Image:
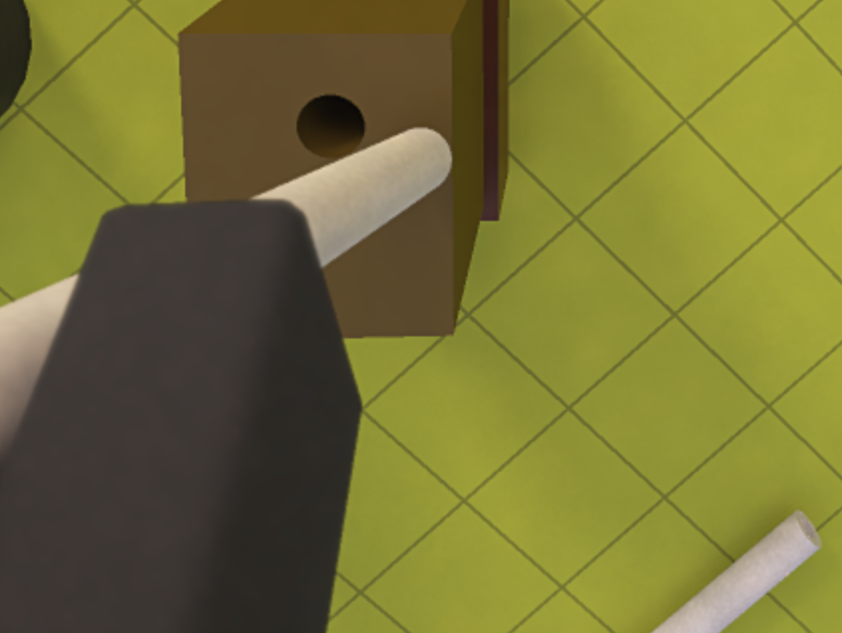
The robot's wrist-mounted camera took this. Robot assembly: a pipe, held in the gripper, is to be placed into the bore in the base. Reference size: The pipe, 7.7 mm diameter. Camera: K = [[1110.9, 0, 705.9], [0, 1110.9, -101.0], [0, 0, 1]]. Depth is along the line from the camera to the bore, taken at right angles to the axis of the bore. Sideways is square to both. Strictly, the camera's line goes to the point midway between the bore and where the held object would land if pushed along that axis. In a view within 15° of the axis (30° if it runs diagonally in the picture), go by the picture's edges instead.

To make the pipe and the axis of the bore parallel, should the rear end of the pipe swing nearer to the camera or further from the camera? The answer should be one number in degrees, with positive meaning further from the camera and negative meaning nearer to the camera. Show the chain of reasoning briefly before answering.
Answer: Tip at (419, 160)
30 mm back along its center line: (340, 204)
If it were straight, that would be at (369, 286)
The difference has a component of 57.2 px nearer to the camera
At about 10.15 px/mm, that's 57.2 / 10.15 = 5.6 mm
Its rear end leans asin(5.6 / 30) = 11° that way, so its tip points further from the camera
=> 11
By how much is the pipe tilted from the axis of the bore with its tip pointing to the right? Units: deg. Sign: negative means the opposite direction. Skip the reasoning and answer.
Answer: 11
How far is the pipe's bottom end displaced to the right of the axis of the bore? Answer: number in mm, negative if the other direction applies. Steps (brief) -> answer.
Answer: Tip at (419, 160), bore at (330, 126)
Gap along the axis ≈ 5.5 mm
Pushed straight in, it lands at (426, 142)
Its miss has a component of 92.5 px to the right
Scale that way ≈ 8.14 px/mm
Offset = 92.5 / 8.14 = 11.4 mm
=> 11.4
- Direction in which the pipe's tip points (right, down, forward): [-0.01, 0.09, 1.00]
